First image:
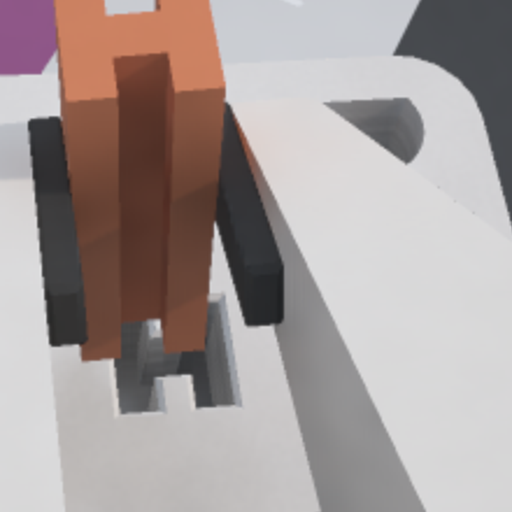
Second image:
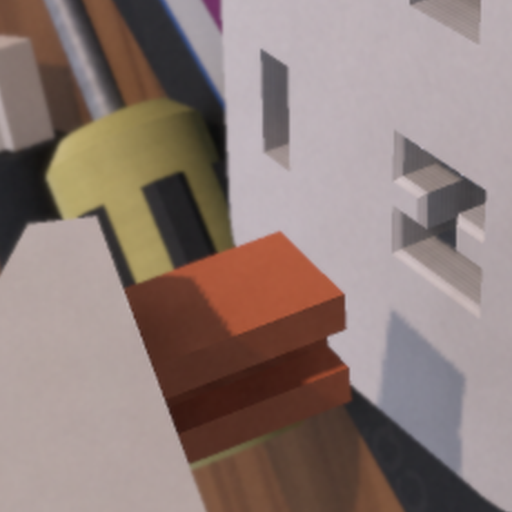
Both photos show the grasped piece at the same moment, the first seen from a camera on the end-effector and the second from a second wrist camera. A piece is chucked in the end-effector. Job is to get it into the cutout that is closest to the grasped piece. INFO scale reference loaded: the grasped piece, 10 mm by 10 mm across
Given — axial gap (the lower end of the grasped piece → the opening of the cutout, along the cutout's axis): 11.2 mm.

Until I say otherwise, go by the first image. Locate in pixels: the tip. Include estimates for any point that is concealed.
[135, 302]

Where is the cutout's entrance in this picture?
[171, 353]

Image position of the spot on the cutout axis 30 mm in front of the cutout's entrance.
[210, 184]

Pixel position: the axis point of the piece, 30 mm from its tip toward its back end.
[136, 70]

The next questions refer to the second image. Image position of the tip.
[315, 315]

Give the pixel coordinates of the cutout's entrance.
[436, 223]

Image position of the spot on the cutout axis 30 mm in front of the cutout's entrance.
[95, 355]

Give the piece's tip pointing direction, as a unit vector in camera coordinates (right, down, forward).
[0.91, -0.35, 0.23]

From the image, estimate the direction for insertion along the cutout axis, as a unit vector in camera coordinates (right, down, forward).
[0.87, -0.35, 0.33]

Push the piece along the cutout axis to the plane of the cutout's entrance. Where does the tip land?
[435, 268]

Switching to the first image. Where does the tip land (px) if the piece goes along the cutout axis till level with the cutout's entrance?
[126, 357]

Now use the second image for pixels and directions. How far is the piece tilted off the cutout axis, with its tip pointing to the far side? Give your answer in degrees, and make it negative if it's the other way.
-6

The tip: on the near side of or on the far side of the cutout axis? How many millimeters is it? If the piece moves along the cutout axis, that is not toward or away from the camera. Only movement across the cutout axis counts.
Far side, 2 mm

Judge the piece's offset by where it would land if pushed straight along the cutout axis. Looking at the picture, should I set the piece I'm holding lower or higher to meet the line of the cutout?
higher
